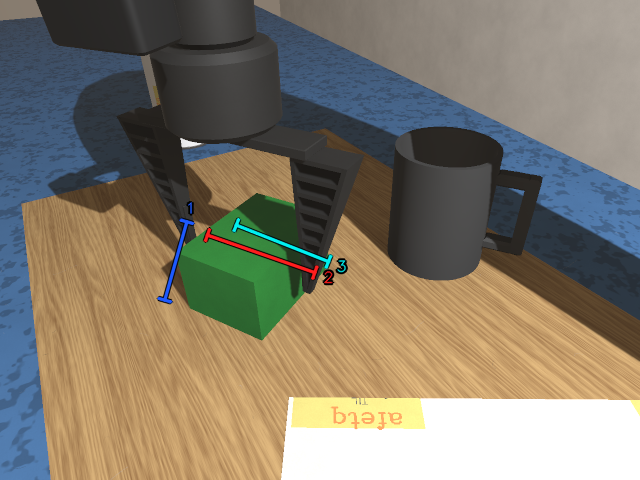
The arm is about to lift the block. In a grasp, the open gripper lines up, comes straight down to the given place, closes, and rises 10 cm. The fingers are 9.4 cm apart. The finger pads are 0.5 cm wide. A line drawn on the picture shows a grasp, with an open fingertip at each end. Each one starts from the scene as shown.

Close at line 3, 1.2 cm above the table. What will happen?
It's held firmly, and lifts cleanly.

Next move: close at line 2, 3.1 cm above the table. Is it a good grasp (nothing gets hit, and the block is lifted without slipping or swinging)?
Yes

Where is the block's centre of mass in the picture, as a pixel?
(259, 260)
